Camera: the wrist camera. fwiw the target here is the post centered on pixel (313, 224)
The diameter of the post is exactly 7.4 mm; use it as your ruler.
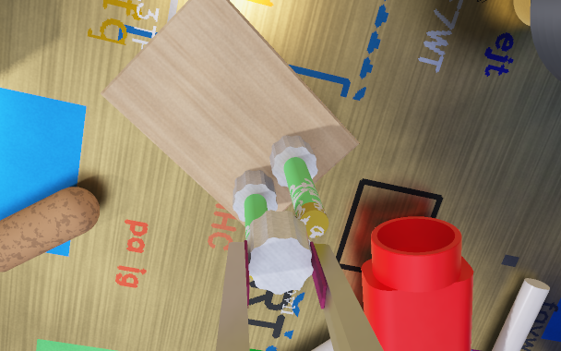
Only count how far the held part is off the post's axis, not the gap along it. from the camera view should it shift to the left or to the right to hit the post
to the right

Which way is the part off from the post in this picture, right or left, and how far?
Left, 9.5 mm

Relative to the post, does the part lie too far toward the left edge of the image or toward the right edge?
It lies too far toward the left edge.

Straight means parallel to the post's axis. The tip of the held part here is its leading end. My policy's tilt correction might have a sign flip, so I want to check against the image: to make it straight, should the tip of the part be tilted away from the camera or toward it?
The tip should be tilted away from the camera.

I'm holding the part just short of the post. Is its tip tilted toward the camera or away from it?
Toward the camera.

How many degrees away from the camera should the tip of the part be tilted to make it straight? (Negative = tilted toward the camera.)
2.0°

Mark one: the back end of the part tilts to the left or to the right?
left

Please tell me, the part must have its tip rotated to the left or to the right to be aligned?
To the left.

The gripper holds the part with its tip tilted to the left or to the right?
The tip is tilted to the right.
